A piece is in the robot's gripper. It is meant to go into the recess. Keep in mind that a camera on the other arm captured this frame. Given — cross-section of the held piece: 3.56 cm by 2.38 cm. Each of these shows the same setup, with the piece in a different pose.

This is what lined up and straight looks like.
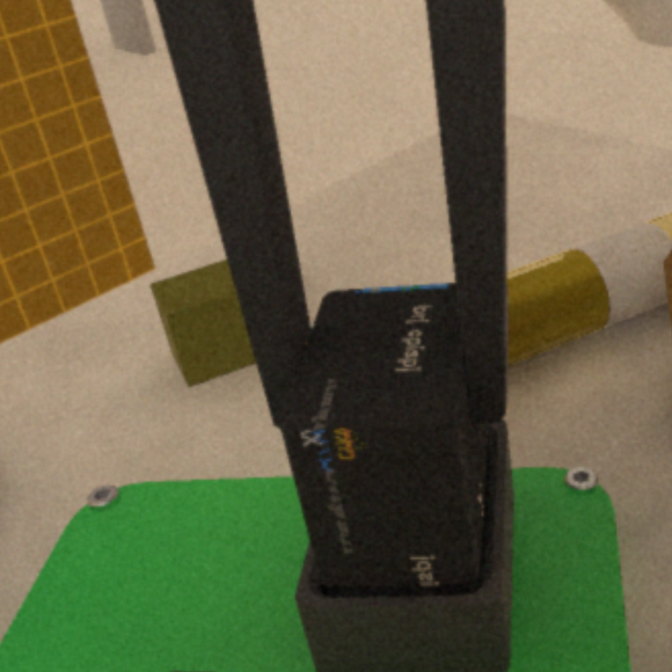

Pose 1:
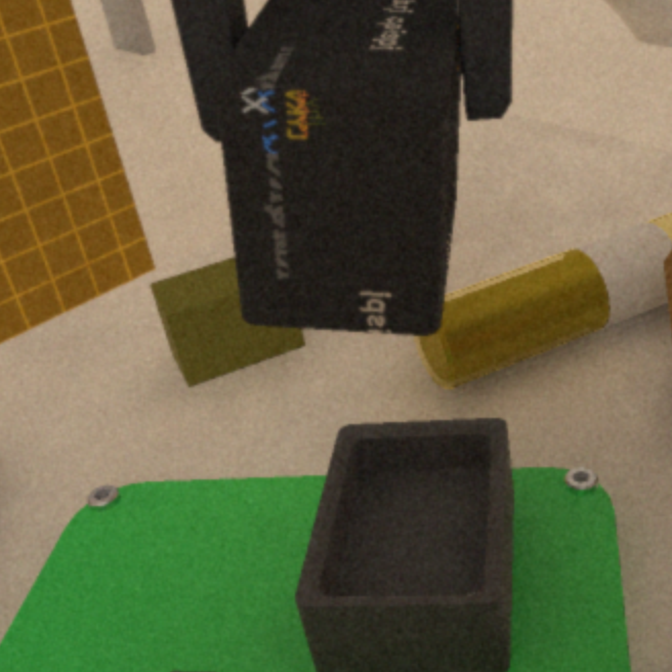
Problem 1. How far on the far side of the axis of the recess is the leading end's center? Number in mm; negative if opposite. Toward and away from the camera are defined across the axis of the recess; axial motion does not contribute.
-3.0
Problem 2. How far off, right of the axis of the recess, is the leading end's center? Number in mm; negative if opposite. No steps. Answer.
-0.8
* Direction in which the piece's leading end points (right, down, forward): [-0.02, 0.80, 0.59]

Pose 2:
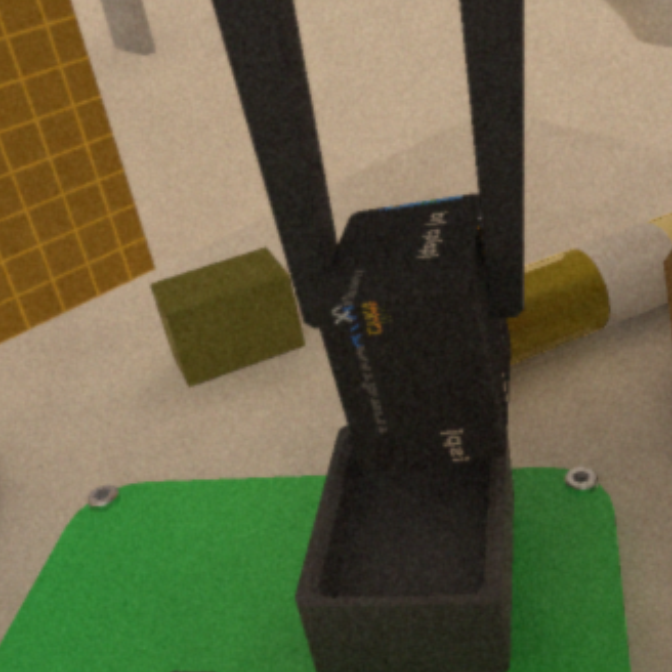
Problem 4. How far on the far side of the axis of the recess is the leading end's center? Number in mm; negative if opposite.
16.9
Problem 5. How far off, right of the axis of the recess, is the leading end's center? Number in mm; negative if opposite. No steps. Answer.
7.7
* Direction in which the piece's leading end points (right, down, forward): [0.20, 0.86, 0.48]

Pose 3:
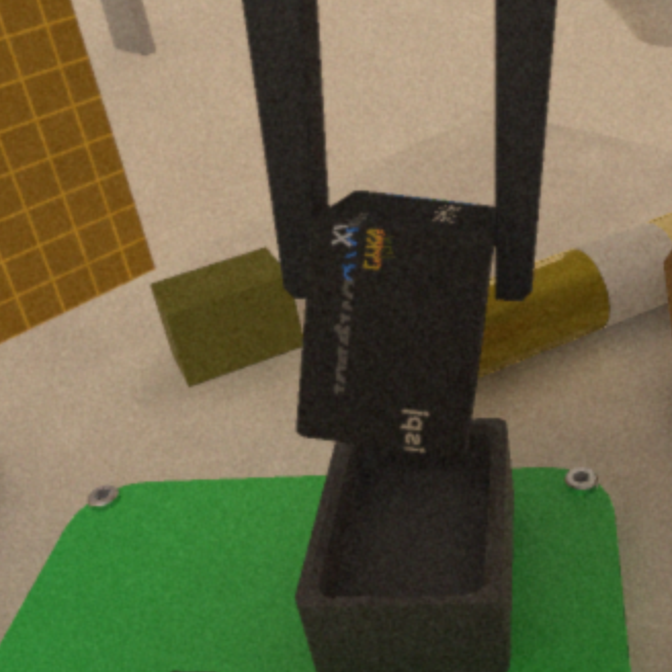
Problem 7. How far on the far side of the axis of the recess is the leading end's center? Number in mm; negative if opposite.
2.2
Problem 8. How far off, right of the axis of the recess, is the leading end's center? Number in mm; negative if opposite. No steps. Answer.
0.3
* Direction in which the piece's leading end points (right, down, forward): [-0.11, 0.96, 0.26]

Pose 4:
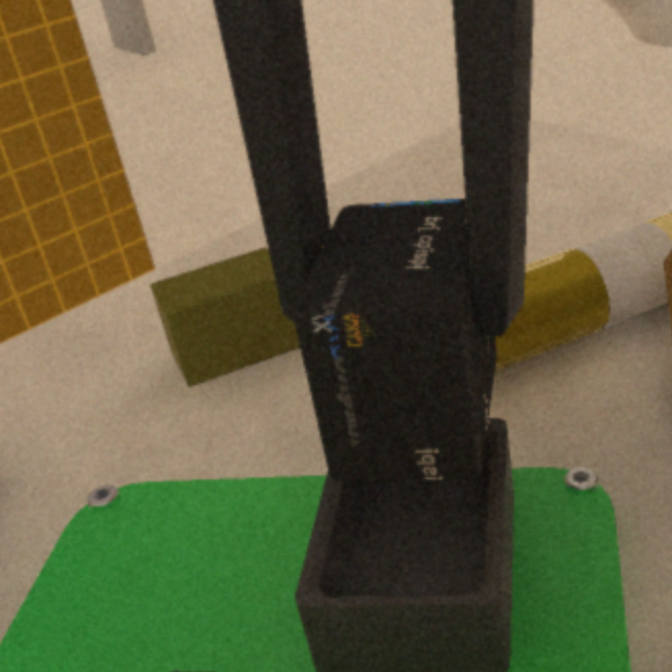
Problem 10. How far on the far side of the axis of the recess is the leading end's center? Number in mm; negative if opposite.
11.8
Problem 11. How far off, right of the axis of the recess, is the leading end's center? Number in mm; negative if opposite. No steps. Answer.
3.9
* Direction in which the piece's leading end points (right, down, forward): [0.12, 0.84, 0.52]
